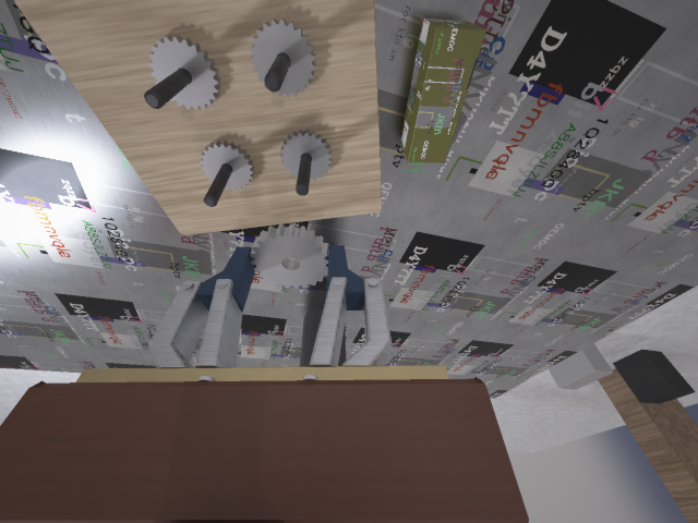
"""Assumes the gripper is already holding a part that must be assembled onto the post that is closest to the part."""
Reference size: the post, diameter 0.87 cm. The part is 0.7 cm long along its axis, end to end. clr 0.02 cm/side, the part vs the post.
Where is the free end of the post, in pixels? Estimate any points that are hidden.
(301, 191)
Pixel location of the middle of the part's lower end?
(292, 253)
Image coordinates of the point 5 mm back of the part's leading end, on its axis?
(291, 260)
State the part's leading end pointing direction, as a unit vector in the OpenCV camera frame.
[0.00, -0.72, 0.69]
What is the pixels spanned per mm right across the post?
1.5
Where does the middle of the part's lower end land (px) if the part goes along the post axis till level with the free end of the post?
(301, 190)
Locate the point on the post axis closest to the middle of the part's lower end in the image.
(293, 254)
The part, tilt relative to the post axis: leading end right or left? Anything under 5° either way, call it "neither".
neither
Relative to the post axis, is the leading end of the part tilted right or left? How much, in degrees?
right, 2°
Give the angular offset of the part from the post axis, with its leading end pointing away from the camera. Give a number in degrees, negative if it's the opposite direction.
-1
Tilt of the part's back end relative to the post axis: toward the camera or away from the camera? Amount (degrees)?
away, 1°
